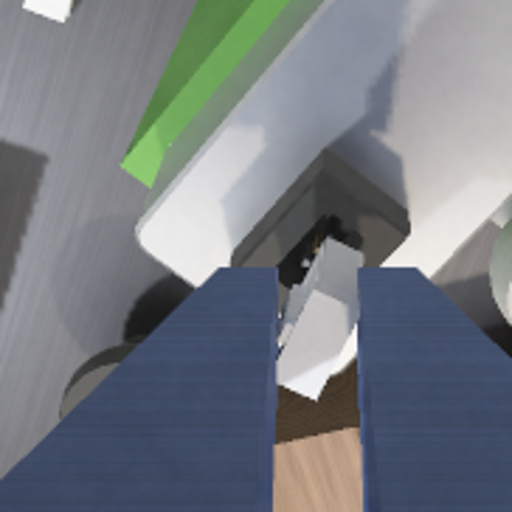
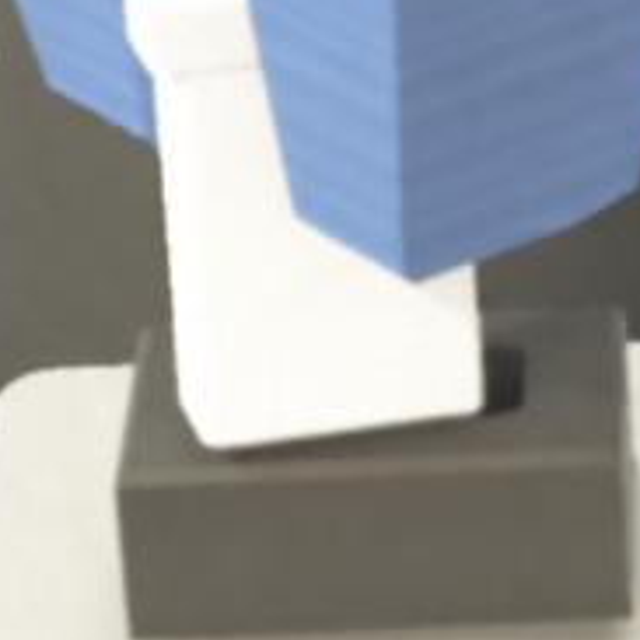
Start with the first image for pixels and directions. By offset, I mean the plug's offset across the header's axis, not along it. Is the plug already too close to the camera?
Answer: No
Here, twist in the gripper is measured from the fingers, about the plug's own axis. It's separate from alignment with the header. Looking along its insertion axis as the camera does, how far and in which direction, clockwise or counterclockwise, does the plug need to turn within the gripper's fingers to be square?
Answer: It needs to turn 24° counterclockwise in the fingers.
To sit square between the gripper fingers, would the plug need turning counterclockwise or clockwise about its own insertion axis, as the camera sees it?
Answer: Counterclockwise
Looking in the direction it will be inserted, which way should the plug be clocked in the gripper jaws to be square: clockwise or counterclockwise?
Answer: Counterclockwise
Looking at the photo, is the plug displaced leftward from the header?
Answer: No
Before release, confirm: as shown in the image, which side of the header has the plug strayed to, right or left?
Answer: Right
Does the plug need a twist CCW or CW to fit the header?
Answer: It needs a 15° twist CW.
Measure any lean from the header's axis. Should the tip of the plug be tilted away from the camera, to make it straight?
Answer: No
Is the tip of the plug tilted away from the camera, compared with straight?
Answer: Yes
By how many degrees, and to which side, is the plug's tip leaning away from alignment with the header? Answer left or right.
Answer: 3 degrees, right
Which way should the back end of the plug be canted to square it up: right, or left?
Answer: It should be canted right.
